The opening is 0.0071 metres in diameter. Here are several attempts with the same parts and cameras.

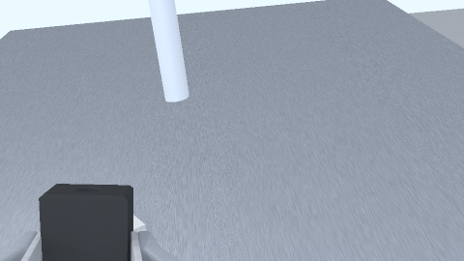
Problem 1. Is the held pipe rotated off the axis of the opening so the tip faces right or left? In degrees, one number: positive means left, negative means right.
-12

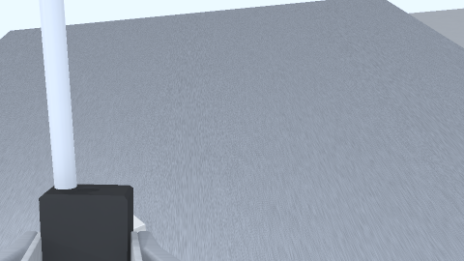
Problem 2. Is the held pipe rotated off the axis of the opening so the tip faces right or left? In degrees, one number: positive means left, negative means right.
-3
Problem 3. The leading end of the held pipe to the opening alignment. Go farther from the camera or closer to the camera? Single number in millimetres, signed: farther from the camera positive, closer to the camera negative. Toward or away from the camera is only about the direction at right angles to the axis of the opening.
-2.5

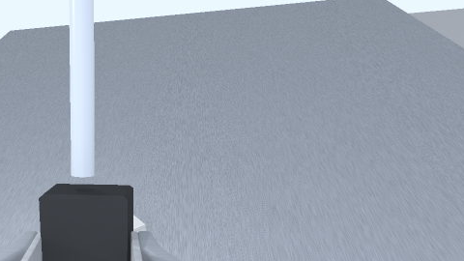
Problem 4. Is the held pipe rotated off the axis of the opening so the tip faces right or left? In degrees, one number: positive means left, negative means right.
1
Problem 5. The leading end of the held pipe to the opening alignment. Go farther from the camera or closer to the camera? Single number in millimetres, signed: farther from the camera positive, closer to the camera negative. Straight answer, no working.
1.3
